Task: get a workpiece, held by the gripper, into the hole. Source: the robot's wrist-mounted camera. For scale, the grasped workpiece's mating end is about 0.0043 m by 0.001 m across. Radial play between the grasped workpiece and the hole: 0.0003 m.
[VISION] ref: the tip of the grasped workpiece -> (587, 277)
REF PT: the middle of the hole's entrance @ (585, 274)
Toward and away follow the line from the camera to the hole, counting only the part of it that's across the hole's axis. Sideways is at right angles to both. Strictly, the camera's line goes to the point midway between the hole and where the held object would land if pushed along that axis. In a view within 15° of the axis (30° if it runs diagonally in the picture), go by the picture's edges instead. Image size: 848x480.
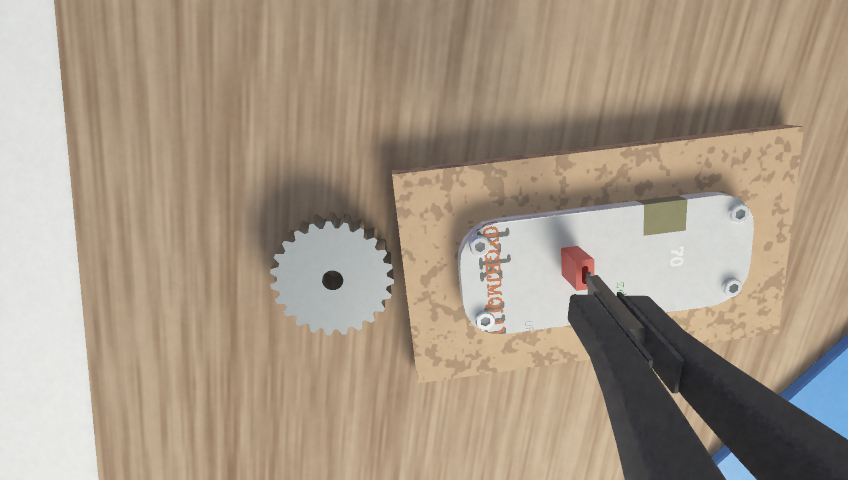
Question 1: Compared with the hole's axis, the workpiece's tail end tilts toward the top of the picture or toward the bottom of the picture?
Down
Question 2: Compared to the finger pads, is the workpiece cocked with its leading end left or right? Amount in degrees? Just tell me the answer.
0°
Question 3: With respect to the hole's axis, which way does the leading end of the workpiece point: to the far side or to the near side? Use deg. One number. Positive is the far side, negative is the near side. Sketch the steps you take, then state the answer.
Leading end at (587, 277)
10 mm back along its center line: (600, 295)
If it were straight, that would be at (604, 293)
The difference has a component of 0.8 px to the near side
At about 3.83 px/mm, that's 0.8 / 3.83 = 0.2 mm
Its tail end leans asin(0.2 / 10) = 1° that way, so its leading end points to the far side
=> 1
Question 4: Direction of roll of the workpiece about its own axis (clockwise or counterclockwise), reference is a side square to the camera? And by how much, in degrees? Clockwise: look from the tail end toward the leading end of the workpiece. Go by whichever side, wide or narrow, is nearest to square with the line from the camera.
Clockwise, 31°
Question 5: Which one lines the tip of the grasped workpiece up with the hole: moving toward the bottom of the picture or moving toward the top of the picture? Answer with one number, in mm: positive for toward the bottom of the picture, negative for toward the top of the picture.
0.0
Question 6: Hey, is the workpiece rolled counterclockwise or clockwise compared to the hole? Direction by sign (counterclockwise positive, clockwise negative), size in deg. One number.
0
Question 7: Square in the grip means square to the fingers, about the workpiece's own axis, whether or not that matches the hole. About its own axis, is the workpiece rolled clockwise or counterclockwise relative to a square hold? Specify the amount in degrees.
Counterclockwise, 7°
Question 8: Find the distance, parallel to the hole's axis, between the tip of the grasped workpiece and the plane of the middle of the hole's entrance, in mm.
1.4 mm
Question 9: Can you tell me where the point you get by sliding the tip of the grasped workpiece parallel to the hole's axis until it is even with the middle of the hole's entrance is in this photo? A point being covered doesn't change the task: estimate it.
(585, 275)
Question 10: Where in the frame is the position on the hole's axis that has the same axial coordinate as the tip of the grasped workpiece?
(587, 276)
